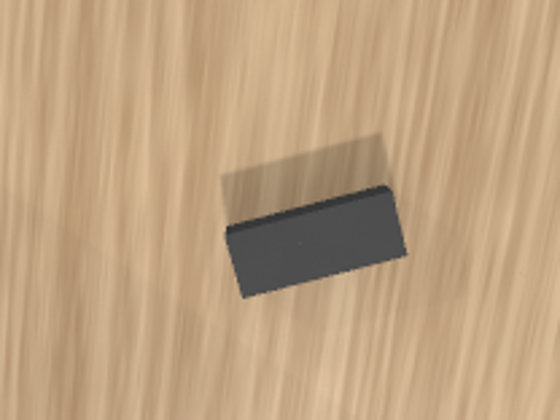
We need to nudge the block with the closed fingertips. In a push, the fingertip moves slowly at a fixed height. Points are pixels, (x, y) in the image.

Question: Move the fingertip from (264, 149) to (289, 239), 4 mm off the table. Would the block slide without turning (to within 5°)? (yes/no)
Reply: no
